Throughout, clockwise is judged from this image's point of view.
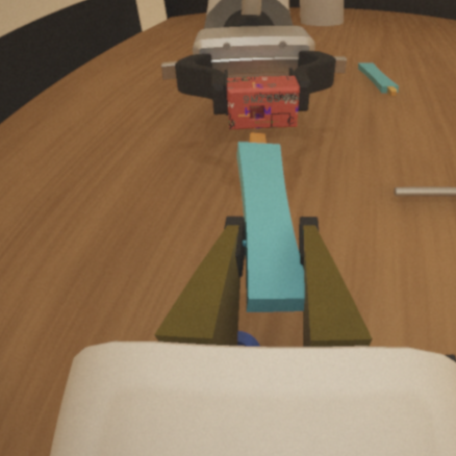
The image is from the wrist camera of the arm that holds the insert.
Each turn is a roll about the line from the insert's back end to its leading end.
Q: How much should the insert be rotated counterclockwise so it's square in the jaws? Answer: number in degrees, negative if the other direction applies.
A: 10.3
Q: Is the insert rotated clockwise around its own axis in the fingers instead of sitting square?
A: Yes
